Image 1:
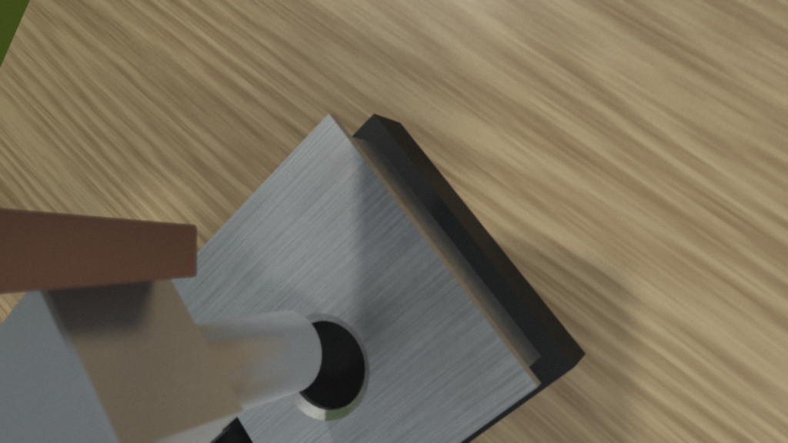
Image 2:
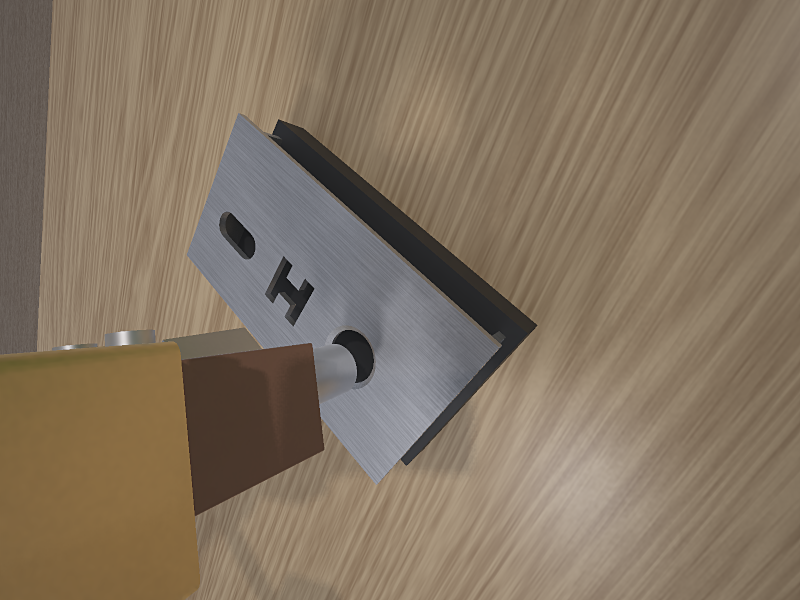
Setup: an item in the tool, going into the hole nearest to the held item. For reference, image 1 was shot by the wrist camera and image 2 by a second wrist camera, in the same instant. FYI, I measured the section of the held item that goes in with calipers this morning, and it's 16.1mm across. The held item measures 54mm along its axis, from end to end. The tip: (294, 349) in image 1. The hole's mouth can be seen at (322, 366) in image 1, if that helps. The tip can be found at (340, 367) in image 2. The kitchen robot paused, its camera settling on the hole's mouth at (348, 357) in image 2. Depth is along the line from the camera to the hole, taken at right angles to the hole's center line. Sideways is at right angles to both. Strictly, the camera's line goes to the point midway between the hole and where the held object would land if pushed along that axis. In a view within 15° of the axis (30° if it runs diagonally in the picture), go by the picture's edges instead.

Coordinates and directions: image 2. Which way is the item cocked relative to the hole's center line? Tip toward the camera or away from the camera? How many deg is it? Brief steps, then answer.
Tip at (340, 367)
10 mm back along its center line: (319, 374)
If it were straight, that would be at (318, 376)
The difference has a component of 0.8 px toward the camera
At about 2.4 px/mm, that's 0.8 / 2.4 = 0.3 mm
Its rear end leans asin(0.3 / 10) = 2° that way, so its tip points away from the camera
Answer: away, 2°

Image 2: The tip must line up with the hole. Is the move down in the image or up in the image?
up

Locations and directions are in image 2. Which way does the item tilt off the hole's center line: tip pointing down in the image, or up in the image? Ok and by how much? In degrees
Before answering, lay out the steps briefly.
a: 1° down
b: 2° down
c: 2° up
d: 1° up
Tip at (340, 367)
10 mm back along its center line: (319, 374)
If it were straight, that would be at (318, 376)
The difference has a component of 1.3 px up in the image
At about 3.37 px/mm, that's 1.3 / 3.37 = 0.4 mm
Its rear end leans asin(0.4 / 10) = 2° that way, so its tip points down in the image
Answer: b

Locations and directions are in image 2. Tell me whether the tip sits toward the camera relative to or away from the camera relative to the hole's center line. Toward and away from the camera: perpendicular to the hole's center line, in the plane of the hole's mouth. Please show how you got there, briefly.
Image 2: tip at (340, 367), hole at (348, 357)
Image 1: tip at (294, 349), hole at (322, 366)
Let g be the gap along the axis, d the offset away from image 2's camera, and s the offset downward in image 2
s ≈ 2.1 mm
In image 2 it looks 3.6 mm out along the axis: 0.66 g + 0.75 d - 0.01 s = 3.6
In image 1 it looks -5.1 mm across the axis (down is positive): 0.98 d + 0.19 s = -5.1
Solving: g = 11.9 mm, d = -5.6 mm
Answer: toward
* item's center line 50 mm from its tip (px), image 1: (55, 408)
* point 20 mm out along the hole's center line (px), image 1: (265, 388)
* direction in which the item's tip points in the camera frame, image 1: [0.47, 0.03, 0.88]
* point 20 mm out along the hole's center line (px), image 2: (308, 373)
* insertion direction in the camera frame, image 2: [0.51, -0.12, 0.85]
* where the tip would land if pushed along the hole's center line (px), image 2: (362, 358)
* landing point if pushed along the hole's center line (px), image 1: (325, 339)
